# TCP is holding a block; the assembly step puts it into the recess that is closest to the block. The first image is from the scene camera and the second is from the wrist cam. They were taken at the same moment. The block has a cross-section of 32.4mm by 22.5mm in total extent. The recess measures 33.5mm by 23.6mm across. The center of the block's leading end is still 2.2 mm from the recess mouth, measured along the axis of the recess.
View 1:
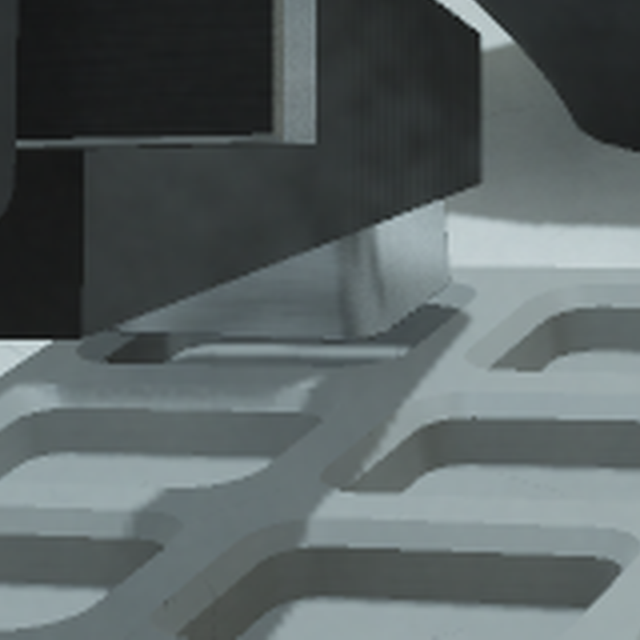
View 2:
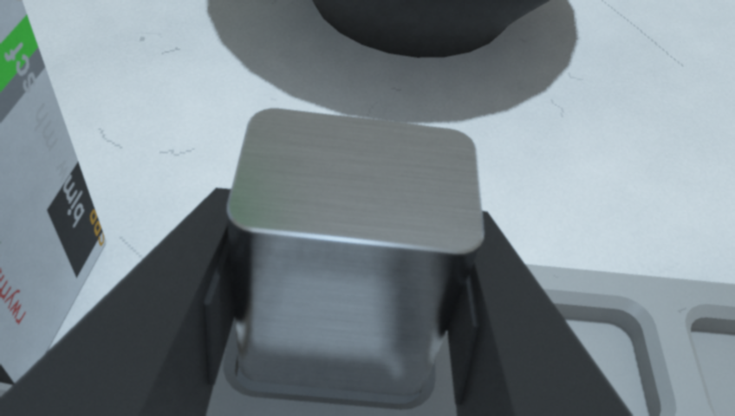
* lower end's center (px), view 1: (274, 304)
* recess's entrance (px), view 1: (277, 321)
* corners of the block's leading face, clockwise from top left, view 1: (82, 332), (183, 267), (463, 276), (373, 344)
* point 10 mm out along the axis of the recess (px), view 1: (265, 227)
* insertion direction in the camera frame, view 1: [0.11, 0.98, 0.14]
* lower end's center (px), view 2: (336, 330)
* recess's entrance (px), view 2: (333, 331)
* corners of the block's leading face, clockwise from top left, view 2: (256, 269), (425, 287), (426, 399), (234, 380)
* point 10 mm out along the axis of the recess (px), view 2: (336, 302)
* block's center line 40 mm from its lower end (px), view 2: (359, 180)
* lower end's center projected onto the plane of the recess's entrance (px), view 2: (336, 337)
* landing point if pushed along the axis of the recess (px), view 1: (277, 324)
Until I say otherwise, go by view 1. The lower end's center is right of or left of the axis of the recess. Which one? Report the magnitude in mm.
0.0 mm
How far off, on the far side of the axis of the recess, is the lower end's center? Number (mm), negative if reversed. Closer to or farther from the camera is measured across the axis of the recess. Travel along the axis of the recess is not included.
-1.2
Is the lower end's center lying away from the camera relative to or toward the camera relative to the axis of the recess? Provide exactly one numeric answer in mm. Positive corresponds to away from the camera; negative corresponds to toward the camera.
-1.2
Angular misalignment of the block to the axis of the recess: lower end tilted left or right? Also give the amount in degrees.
left, 1 deg
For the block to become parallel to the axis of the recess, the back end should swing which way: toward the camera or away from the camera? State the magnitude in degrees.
0 deg
